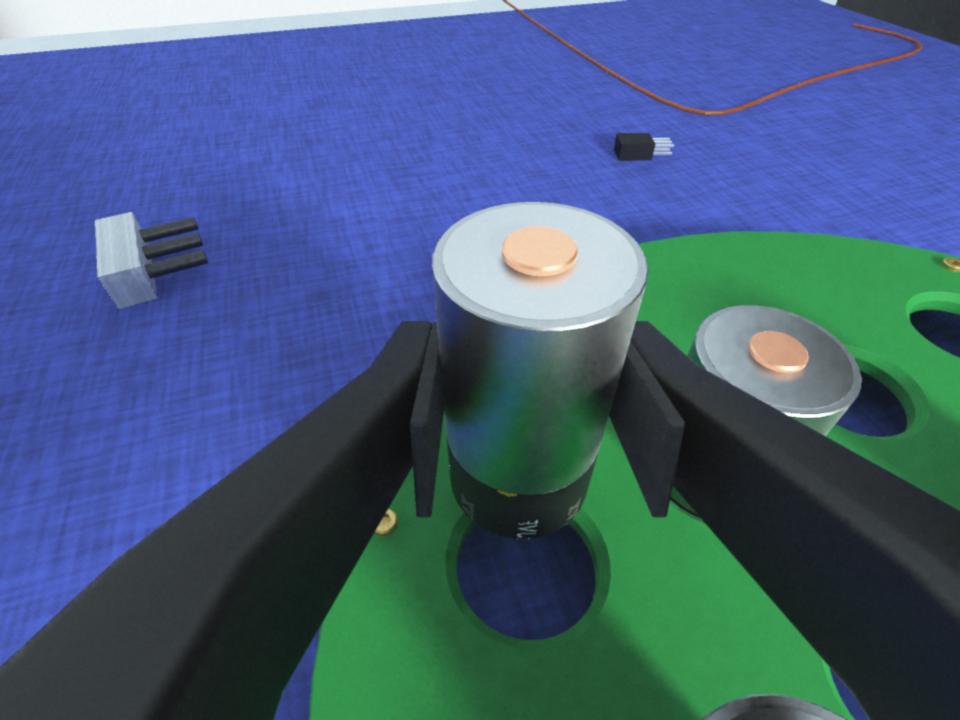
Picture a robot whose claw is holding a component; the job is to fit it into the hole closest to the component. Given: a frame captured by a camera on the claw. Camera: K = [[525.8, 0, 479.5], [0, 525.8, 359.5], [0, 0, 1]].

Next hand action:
Move the component 3.6 mm right and 12.1 mm to the near side. Then guide it straight in.
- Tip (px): (518, 474)
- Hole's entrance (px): (527, 558)
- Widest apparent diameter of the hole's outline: 147 px
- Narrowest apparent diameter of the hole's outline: 138 px
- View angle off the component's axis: 32 deg
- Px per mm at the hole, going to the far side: 5.3
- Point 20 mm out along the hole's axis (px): (535, 506)
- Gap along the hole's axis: 8.9 mm
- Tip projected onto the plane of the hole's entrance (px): (516, 497)
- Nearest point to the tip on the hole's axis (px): (530, 537)
